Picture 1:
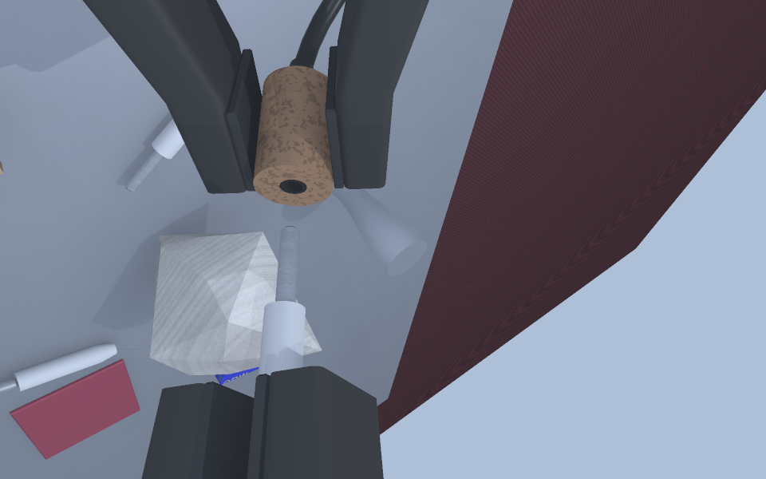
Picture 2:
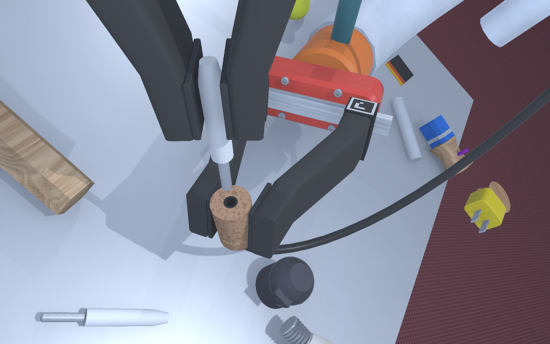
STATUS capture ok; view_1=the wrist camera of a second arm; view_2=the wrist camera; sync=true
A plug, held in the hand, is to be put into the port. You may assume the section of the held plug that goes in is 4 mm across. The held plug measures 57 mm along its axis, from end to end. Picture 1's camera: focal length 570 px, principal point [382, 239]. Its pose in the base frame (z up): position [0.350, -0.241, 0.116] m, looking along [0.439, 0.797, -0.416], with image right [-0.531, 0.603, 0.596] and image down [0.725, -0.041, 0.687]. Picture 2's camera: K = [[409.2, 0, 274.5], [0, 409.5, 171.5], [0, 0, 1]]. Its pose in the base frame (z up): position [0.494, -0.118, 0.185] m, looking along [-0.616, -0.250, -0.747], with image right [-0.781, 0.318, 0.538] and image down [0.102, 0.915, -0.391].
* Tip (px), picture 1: [290, 229]
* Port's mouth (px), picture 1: [293, 186]
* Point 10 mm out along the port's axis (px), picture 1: [290, 227]
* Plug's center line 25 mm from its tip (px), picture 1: [282, 343]
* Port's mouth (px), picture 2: [230, 202]
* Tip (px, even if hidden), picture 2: [227, 187]
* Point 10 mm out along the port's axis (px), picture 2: [227, 187]
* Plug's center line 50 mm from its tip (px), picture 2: [211, 80]
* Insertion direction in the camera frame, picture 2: [0.04, 0.61, 0.79]
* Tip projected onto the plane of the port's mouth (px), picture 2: [230, 202]
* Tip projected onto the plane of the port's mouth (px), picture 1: [293, 187]

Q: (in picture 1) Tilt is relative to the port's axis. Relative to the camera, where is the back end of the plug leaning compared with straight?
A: Toward the camera

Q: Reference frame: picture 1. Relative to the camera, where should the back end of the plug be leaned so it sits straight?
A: Away from the camera

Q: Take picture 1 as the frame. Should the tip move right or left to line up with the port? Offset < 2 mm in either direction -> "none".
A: none

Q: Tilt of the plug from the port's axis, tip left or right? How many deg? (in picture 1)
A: 0 degrees

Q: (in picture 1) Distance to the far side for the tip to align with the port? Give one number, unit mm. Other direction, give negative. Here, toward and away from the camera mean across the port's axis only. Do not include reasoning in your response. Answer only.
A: -0.1

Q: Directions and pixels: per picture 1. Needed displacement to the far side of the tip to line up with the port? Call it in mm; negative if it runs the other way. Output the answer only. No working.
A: -0.1
